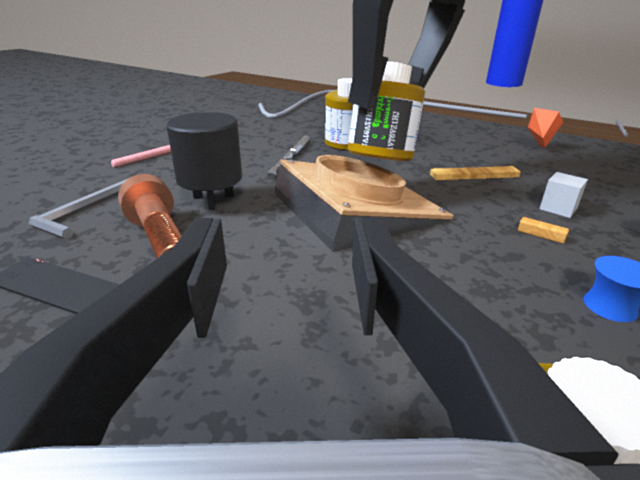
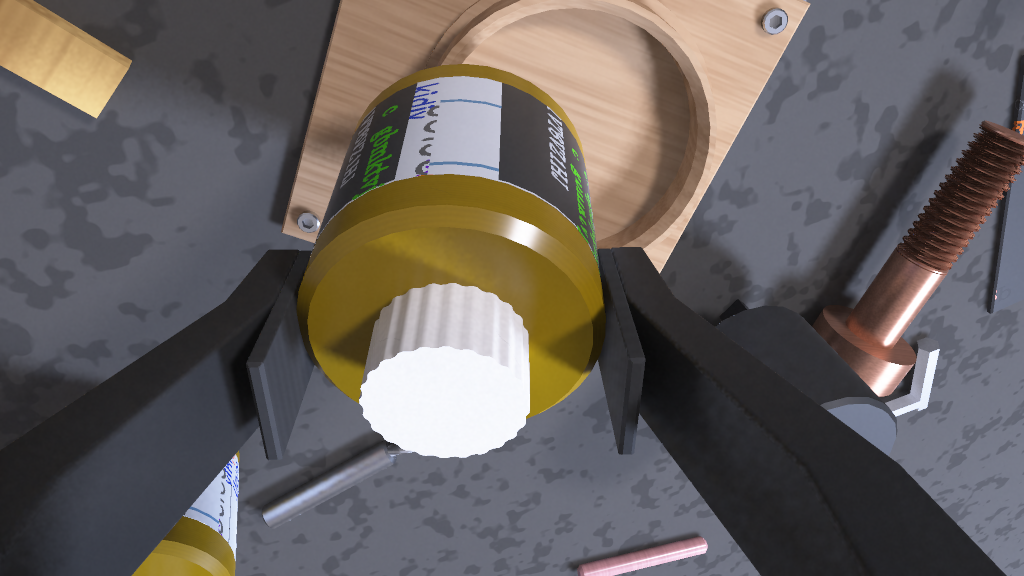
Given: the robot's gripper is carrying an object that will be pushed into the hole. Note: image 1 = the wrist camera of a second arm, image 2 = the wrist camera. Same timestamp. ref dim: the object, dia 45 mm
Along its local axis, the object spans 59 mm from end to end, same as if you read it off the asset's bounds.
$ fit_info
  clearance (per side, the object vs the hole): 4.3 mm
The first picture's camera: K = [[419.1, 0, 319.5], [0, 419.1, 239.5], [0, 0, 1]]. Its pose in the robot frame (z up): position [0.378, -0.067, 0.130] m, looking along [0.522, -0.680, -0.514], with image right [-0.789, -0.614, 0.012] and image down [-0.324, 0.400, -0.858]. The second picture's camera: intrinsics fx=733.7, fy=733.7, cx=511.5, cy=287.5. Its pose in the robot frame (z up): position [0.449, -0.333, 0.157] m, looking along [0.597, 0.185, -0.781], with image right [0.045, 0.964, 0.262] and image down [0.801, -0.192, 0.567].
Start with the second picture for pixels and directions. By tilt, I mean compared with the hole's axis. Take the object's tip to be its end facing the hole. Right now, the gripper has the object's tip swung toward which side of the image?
Right
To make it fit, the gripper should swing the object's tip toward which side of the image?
Left
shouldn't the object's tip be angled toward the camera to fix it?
no
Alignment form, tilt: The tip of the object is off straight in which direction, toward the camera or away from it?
The tip is off straight by 10° toward the camera.
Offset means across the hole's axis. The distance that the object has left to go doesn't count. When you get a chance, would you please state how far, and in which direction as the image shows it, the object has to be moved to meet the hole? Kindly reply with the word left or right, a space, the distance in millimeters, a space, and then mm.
right 20.0 mm
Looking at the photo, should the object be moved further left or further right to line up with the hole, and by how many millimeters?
Further right, 20.0 mm
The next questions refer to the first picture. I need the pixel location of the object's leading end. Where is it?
(379, 156)
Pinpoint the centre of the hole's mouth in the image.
(361, 170)
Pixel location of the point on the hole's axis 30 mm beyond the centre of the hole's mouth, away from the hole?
(374, 124)
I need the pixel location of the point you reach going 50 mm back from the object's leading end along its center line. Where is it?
(392, 79)
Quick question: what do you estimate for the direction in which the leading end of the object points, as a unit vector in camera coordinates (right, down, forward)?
[-0.12, 0.95, 0.27]
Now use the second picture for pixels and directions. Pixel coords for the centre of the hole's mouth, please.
(567, 149)
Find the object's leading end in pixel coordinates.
(468, 171)
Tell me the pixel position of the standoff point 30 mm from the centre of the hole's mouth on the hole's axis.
(583, 210)
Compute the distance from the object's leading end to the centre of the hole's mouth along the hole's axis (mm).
8.7 mm
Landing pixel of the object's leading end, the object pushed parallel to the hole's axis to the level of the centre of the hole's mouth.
(469, 155)
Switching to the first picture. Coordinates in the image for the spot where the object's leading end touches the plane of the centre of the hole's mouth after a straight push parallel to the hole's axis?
(375, 168)
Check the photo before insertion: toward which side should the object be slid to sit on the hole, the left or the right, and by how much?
The left, 9.1 mm
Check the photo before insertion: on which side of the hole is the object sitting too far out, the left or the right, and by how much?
The right, 9.1 mm
